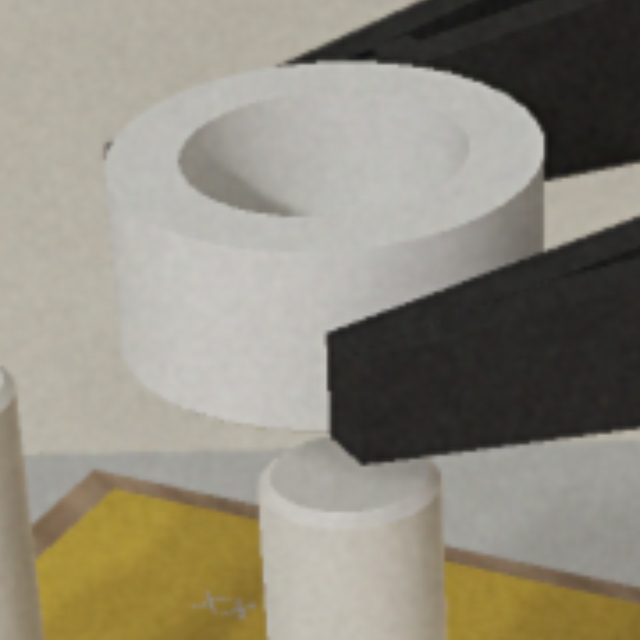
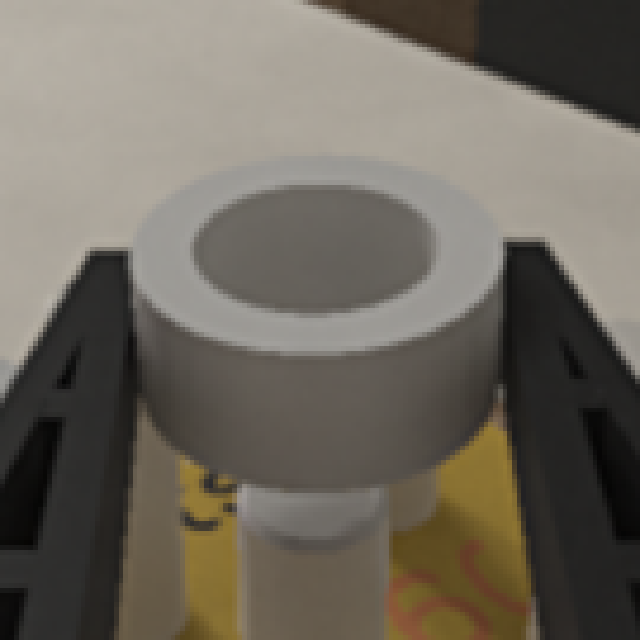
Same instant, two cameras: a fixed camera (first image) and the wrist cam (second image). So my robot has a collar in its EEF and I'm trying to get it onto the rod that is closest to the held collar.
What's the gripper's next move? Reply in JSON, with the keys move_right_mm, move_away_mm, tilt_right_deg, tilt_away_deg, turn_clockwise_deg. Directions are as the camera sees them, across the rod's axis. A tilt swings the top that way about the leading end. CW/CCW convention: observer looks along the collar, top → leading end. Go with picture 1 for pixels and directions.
{"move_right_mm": 0.8, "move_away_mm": -0.1, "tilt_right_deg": -1, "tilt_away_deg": 1, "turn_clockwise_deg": 0}
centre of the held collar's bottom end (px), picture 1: (330,327)
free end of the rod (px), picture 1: (349,472)
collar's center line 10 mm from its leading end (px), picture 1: (324,192)
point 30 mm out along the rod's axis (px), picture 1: (329,63)
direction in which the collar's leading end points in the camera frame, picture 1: [0.08, 0.81, 0.58]
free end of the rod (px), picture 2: (313,493)
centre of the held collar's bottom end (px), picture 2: (318,380)
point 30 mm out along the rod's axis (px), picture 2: (313,182)
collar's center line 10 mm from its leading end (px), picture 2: (315,276)
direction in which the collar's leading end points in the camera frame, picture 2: [0.06, 0.87, 0.49]
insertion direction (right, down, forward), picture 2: [0.03, 0.87, 0.49]
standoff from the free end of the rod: 11.1 mm
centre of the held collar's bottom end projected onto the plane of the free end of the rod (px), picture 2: (318,488)
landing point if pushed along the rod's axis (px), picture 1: (337,472)
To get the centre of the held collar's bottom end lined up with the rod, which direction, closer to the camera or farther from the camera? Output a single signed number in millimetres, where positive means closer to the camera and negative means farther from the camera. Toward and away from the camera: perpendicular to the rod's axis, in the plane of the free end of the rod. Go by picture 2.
+0.7
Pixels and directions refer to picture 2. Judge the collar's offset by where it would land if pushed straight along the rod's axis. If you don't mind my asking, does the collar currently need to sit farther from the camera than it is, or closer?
closer
